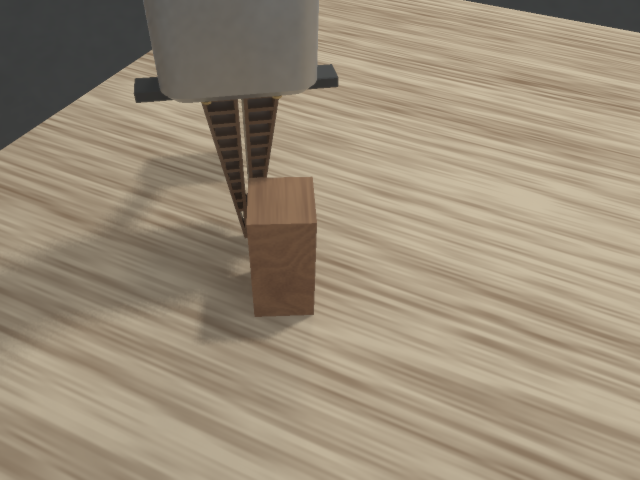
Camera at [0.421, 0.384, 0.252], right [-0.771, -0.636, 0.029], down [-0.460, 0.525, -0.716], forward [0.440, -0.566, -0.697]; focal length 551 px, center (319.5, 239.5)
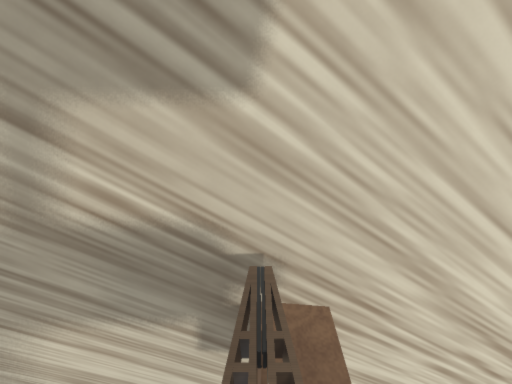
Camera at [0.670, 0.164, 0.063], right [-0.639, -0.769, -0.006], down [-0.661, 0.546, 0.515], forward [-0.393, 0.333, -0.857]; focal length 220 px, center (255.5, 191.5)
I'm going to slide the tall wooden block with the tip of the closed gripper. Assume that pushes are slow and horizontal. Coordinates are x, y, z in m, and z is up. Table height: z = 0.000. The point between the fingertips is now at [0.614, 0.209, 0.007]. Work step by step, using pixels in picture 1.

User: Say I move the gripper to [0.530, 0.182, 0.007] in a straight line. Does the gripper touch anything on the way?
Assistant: Path of the gripper's tip: [250, 232] to [382, 271]
Height above the table: 0.007 m to 0.007 m
After 0.043 m, a finger hits the tall wooden block at [290, 177].
Answer: Yes.
